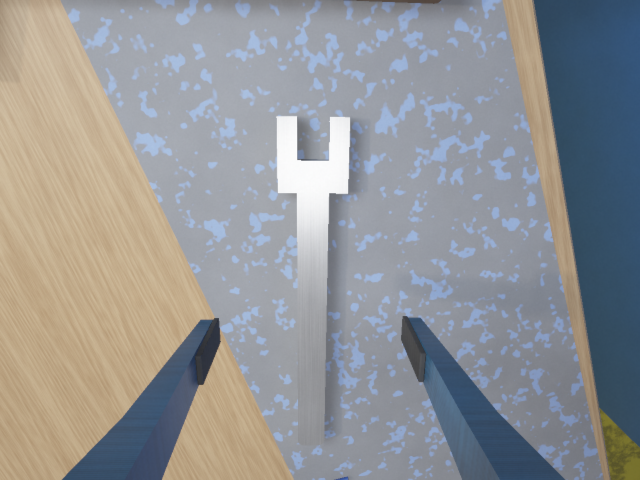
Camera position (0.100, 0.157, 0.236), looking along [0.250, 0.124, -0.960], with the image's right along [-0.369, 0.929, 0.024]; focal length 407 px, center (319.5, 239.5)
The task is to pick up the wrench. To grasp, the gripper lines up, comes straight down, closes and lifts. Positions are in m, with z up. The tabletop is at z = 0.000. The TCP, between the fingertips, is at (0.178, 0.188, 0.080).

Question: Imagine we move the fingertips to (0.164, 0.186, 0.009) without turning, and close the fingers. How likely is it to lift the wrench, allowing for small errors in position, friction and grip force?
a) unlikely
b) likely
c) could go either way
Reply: c

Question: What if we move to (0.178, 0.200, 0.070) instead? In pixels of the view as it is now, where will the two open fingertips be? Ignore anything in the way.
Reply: (250, 327) and (420, 325)

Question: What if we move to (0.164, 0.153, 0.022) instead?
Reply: (188, 234) and (331, 234)

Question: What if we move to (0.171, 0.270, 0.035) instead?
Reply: (383, 326) and (522, 324)

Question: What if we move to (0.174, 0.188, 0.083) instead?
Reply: (221, 325) and (406, 323)

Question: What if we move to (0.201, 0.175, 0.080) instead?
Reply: (173, 364) and (351, 362)

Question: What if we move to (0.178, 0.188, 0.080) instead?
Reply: (218, 329) and (400, 327)

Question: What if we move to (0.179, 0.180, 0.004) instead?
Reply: (233, 264) and (362, 263)
